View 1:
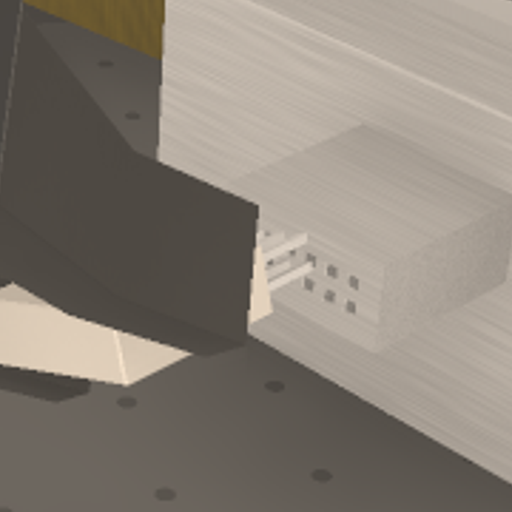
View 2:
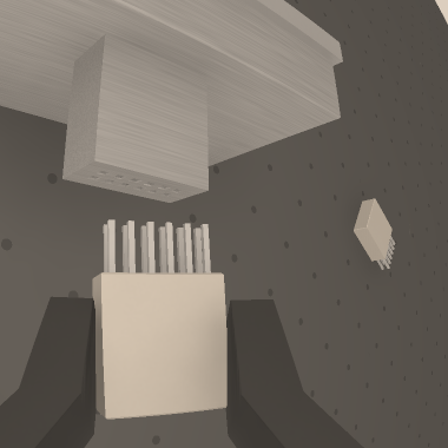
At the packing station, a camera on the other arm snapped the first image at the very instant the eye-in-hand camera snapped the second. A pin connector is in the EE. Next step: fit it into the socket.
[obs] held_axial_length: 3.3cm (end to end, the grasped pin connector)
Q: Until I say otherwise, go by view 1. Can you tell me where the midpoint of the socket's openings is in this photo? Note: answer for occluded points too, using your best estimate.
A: [298, 267]

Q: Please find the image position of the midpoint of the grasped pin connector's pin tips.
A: [251, 246]

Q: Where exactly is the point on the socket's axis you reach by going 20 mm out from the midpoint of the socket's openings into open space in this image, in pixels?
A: [185, 322]

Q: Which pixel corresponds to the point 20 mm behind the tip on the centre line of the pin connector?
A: [135, 301]

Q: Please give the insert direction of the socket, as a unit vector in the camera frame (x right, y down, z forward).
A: [0.70, -0.37, 0.62]

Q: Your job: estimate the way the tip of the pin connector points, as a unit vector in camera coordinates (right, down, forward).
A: [0.67, -0.36, 0.65]

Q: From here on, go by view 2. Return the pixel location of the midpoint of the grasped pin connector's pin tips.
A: [156, 224]

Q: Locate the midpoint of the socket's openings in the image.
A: [137, 184]

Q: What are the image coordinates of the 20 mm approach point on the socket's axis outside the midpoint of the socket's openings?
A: [134, 286]

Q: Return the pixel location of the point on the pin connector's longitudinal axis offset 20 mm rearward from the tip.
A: [160, 336]

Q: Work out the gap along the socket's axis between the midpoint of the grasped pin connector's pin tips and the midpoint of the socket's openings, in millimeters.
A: 9

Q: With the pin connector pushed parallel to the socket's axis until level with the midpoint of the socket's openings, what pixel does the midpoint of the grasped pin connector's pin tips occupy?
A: [157, 176]

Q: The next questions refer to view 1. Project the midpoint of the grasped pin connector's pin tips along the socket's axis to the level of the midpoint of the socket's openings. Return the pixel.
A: [302, 222]

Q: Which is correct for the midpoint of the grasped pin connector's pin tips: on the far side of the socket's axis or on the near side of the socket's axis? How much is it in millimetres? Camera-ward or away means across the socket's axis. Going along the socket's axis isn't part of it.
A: 4 mm to the near side

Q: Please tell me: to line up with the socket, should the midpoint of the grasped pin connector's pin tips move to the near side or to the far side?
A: Far side

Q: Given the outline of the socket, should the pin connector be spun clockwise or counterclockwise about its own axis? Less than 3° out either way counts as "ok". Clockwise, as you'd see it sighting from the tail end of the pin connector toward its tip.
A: Clockwise

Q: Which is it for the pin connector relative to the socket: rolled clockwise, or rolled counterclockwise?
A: Counterclockwise

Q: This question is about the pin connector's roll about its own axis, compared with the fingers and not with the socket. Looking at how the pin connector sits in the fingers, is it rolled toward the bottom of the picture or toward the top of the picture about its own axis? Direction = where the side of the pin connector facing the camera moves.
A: Down

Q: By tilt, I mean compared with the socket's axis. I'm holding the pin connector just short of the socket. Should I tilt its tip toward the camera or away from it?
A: Toward the camera.

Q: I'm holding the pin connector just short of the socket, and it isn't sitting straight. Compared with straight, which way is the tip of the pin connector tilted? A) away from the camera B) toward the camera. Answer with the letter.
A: A

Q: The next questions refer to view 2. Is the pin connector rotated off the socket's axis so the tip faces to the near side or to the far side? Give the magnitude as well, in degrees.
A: 0°
